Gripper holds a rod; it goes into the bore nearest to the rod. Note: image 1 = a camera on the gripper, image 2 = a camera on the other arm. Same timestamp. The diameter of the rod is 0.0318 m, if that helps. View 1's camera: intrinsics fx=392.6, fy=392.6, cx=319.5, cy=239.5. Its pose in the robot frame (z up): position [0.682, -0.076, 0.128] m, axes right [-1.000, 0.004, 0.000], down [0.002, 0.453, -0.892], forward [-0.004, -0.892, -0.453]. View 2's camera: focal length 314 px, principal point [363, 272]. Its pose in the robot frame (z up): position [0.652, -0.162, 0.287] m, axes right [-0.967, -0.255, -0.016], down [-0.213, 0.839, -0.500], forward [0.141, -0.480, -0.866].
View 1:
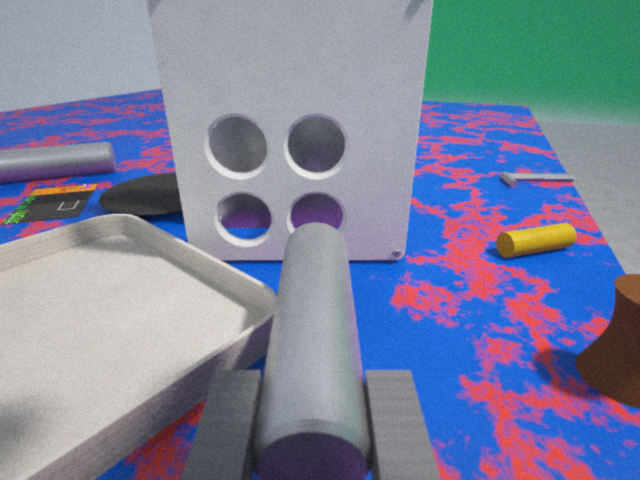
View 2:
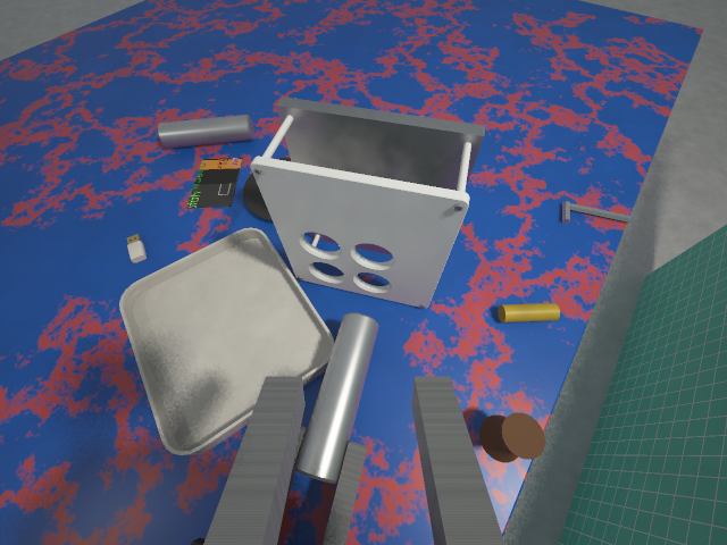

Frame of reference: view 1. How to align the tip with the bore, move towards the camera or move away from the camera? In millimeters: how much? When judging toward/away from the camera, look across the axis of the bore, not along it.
0 mm

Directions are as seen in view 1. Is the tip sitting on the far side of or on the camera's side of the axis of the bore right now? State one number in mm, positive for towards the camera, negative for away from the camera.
0

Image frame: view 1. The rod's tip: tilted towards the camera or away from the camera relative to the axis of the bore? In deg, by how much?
0°
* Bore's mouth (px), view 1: [316, 220]
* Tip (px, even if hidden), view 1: [316, 248]
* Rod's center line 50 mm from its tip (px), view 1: [314, 306]
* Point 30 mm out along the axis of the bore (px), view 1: [316, 242]
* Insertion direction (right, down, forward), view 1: [0.00, -0.45, 0.89]
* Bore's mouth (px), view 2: [372, 283]
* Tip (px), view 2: [361, 319]
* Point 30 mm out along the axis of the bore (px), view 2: [363, 312]
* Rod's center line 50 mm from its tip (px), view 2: [344, 377]
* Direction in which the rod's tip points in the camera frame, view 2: [0.26, -0.84, 0.48]
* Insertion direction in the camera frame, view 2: [0.25, -0.84, 0.48]
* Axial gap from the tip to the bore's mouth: 37 mm
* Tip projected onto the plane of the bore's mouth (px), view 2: [371, 283]
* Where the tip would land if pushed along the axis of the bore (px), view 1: [316, 219]
